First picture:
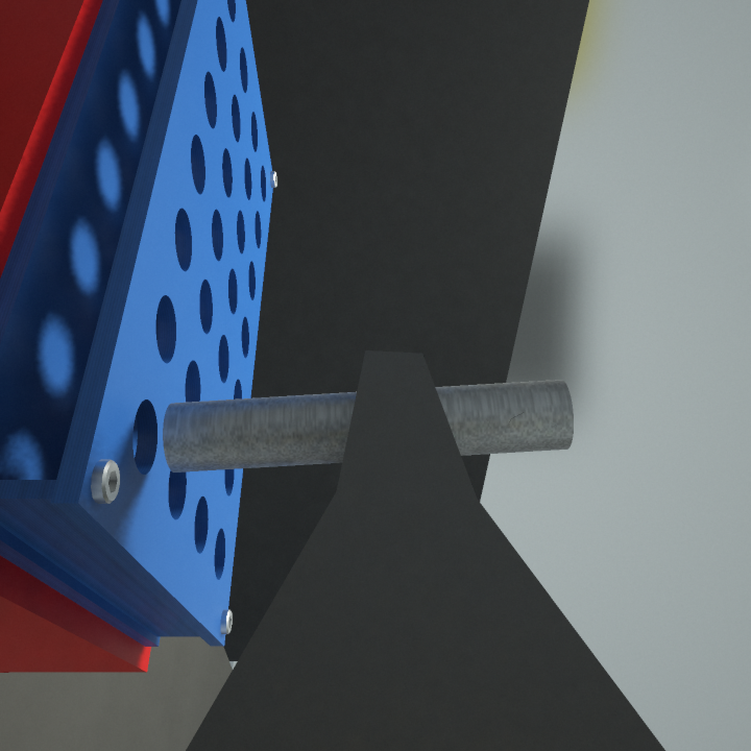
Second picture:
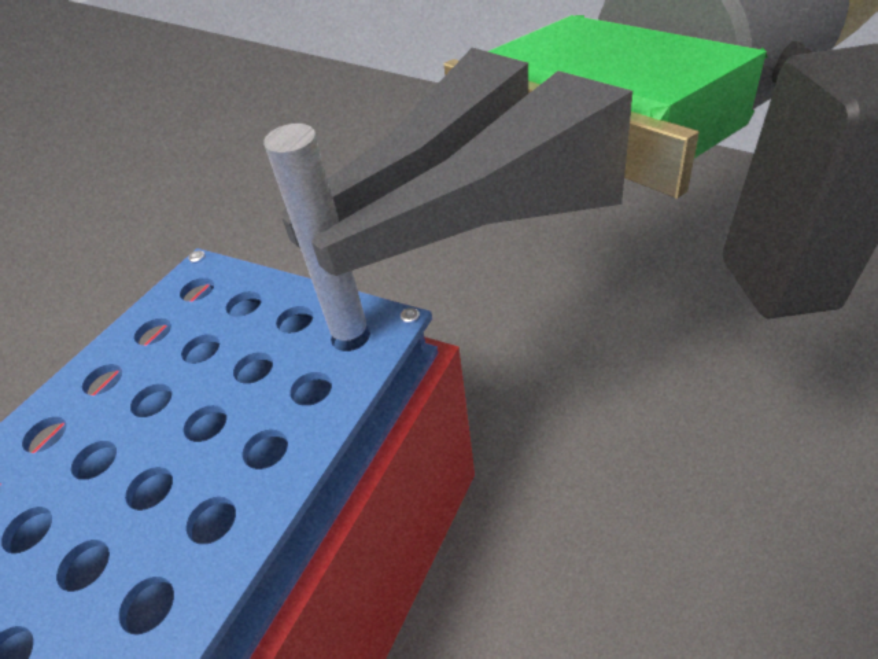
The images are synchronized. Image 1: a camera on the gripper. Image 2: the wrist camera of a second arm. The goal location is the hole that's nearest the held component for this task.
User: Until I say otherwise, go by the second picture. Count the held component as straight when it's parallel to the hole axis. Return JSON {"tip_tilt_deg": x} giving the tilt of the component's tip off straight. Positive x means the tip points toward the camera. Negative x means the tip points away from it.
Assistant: {"tip_tilt_deg": -4}
